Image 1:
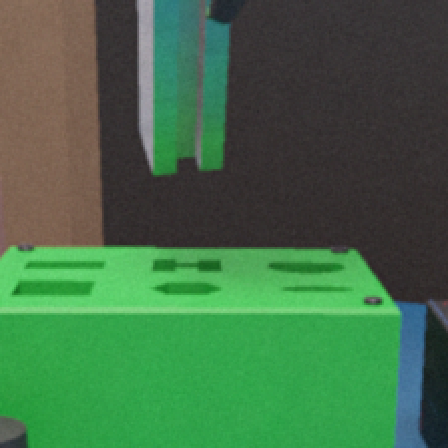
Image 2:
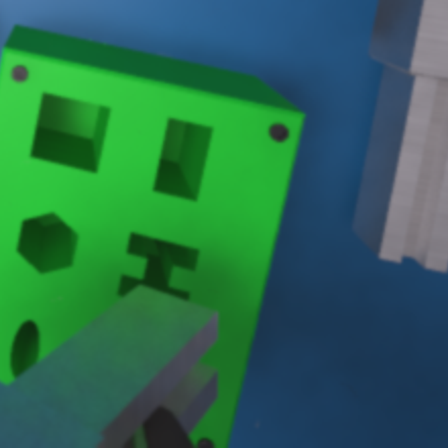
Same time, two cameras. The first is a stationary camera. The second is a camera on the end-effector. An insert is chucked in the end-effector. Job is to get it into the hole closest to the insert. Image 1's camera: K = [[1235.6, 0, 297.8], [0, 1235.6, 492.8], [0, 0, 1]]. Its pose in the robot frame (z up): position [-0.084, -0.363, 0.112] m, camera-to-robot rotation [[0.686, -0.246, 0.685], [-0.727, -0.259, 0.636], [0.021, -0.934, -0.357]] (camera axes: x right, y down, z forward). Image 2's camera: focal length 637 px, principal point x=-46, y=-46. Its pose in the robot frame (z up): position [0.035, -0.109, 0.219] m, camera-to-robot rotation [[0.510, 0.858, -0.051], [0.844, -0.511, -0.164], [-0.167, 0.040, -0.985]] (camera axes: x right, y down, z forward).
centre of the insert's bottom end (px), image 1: x=180, y=149
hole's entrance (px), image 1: x=186, y=265
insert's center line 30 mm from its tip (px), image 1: x=182, y=38
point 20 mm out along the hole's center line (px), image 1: x=186, y=183
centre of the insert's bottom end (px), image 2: x=177, y=338
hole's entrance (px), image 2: x=157, y=272
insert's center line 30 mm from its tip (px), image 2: x=106, y=408
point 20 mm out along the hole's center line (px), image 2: x=171, y=320
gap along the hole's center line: 28.1 mm
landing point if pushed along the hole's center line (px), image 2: x=157, y=267
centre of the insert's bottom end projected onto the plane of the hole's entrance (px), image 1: x=181, y=266

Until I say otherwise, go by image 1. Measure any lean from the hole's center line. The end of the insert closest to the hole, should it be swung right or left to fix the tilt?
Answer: It should be swung right.

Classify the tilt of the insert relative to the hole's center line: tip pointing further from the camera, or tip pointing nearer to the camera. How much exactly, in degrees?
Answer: further, 33°

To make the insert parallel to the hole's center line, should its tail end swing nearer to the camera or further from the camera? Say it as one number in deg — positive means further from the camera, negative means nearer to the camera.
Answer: 33

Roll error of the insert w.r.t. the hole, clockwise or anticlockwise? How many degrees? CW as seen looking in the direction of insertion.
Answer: anticlockwise, 12°

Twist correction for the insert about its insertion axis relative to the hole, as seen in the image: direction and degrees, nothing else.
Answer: clockwise 12°
